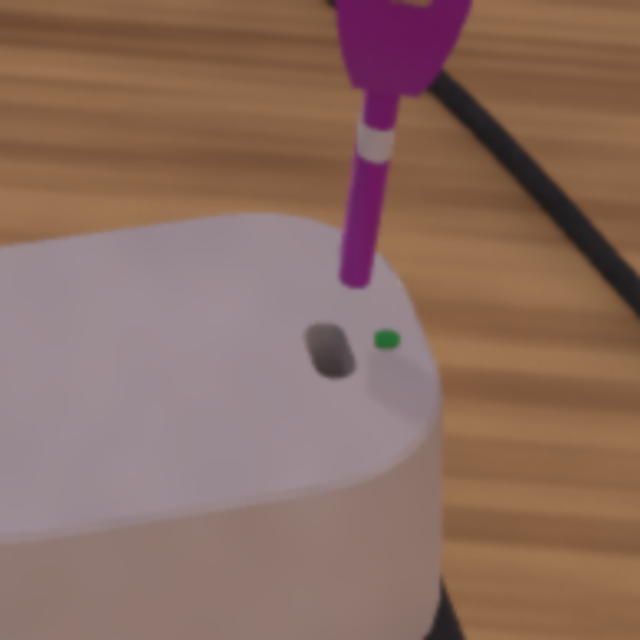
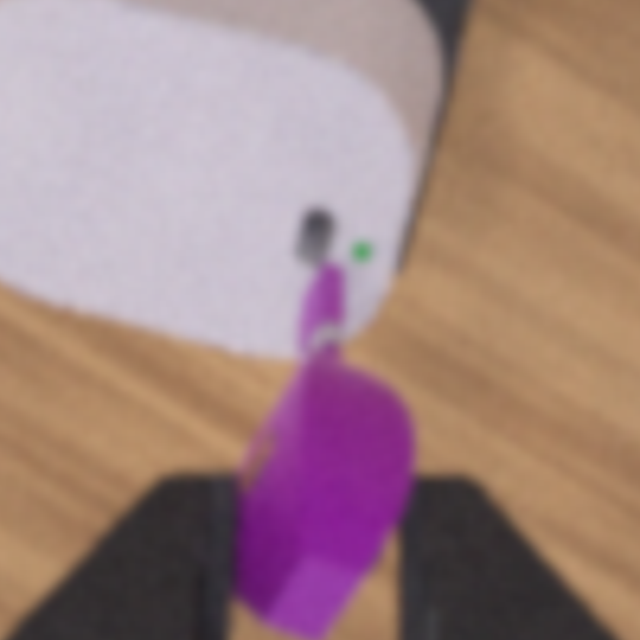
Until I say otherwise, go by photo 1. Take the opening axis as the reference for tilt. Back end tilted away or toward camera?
away
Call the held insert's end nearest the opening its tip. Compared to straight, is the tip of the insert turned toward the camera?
Yes
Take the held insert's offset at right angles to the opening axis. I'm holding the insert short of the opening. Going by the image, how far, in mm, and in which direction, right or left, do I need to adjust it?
2 mm, left
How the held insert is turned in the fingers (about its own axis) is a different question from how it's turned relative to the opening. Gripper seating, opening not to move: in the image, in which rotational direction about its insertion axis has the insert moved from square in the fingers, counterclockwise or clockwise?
Clockwise
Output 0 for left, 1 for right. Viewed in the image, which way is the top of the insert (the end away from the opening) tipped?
1
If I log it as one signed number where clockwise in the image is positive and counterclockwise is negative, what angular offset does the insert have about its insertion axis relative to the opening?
16°
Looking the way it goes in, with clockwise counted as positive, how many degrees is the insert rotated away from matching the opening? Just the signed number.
+16
